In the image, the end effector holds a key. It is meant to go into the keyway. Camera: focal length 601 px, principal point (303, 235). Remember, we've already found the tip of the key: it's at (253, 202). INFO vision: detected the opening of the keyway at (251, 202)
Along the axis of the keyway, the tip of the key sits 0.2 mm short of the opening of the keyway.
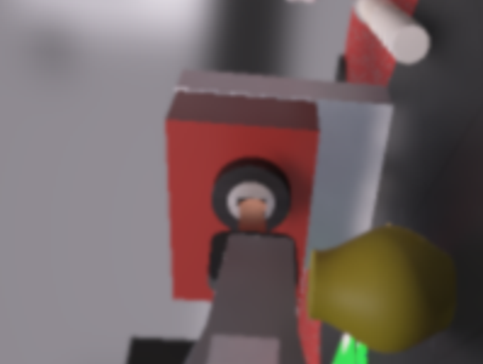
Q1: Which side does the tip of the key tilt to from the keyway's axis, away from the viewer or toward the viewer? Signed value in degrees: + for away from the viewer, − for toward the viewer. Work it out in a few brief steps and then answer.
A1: If it were straight, the key would be seen about 32° from end-on
It's seen about 33° from end-on
Its tail end leans 33 - 32 = 1° away from the viewer, so its tip points toward the viewer
Answer: -1

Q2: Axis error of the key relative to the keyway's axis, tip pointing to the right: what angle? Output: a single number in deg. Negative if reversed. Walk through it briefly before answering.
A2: Tip at (253, 202)
10 mm back along its center line: (253, 220)
If it were straight, that would be at (251, 219)
The difference has a component of 1.5 px to the right
At about 3.28 px/mm, that's 1.5 / 3.28 = 0.5 mm
Its tail end leans asin(0.5 / 10) = 3° that way, so its tip points to the left
Answer: -3

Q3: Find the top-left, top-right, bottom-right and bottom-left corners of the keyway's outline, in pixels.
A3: (236, 197), (266, 199), (265, 208), (236, 206)

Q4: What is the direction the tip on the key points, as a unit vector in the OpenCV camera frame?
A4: [-0.07, -0.58, 0.81]

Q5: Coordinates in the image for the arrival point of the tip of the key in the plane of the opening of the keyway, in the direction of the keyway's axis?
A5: (253, 202)
